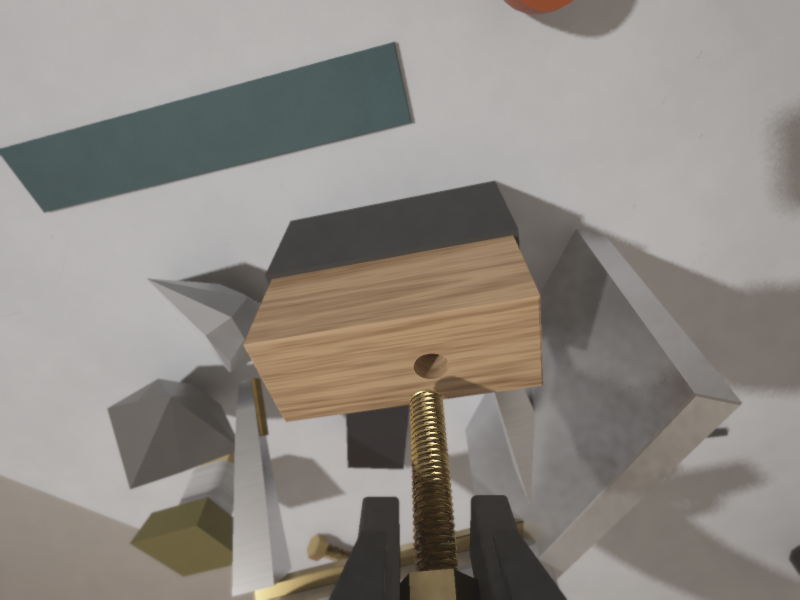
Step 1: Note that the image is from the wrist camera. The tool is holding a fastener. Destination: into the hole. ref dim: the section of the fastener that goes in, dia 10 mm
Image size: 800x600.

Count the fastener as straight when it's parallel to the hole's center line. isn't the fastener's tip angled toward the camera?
yes

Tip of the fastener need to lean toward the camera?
No

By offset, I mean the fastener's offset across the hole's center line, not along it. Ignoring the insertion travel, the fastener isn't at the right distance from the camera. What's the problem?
It's too far from the camera.

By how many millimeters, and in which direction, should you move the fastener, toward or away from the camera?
5 mm toward the camera

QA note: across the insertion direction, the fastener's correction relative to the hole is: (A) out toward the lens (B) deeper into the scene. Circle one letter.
A

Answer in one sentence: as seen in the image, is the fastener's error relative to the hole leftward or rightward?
Its error is leftward.

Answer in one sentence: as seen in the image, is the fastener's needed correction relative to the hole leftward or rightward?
Its needed correction is rightward.

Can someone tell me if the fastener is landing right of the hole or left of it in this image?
It's landing left of it.
